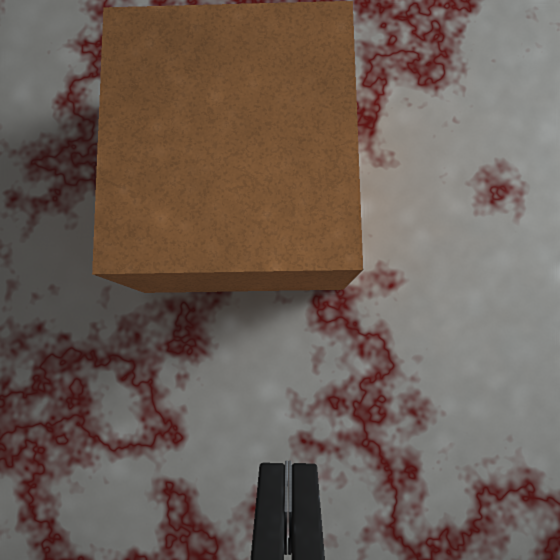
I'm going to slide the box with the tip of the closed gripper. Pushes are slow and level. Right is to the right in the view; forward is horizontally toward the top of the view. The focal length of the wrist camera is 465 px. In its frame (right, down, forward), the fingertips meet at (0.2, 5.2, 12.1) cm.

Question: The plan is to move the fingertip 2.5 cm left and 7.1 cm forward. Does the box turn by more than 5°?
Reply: Yes.

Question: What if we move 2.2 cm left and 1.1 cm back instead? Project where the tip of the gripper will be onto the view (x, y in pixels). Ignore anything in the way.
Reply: (203, 523)

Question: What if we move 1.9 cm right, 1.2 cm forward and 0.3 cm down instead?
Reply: (357, 429)
